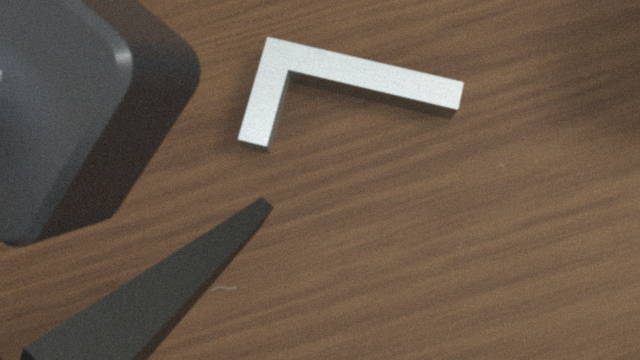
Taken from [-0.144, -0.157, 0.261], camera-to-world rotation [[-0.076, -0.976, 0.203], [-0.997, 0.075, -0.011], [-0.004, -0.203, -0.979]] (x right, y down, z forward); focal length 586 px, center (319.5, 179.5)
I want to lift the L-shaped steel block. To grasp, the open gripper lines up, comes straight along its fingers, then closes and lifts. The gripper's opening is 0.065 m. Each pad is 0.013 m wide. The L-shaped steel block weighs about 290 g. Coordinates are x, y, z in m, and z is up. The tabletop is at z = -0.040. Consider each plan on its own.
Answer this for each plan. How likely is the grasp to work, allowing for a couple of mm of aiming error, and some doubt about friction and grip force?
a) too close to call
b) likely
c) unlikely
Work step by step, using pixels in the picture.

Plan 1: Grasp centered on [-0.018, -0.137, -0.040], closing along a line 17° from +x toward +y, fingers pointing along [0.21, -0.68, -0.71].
Open fingertips: [248, 18] and [290, 122]
Their height above the table: 0.000 m
Way in: a finger hits the L-shaped steel block at [241, 140].
Answer: c

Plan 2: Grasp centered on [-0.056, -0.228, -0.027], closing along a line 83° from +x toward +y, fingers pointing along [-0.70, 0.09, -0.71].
Open fingertips: [385, 113] and [512, 119]
Their height above the table: 0.013 m
Way in: a finger hits the L-shaped steel block at [375, 83].
Answer: c
